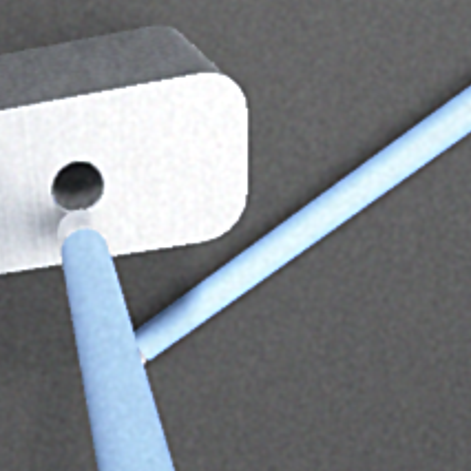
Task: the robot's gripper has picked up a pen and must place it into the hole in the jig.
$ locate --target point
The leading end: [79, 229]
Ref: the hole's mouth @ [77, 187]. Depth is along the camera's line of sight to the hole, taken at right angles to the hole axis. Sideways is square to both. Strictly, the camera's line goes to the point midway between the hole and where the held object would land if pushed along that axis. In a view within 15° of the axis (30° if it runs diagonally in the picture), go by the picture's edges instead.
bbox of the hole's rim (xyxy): [52, 162, 102, 212]
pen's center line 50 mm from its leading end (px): [107, 351]
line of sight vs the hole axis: 17.3°
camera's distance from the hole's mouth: 18.0 cm
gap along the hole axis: 3.4 mm
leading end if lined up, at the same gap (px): [79, 193]
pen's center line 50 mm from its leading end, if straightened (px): [117, 358]
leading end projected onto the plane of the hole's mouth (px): [77, 223]

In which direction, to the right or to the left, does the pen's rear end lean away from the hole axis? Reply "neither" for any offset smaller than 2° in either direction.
neither

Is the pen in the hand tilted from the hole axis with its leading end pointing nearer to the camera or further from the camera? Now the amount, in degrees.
further, 1.6°

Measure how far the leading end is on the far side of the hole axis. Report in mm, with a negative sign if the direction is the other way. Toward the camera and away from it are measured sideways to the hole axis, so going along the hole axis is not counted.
5.7

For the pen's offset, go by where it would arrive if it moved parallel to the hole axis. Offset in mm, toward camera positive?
-5.7 mm
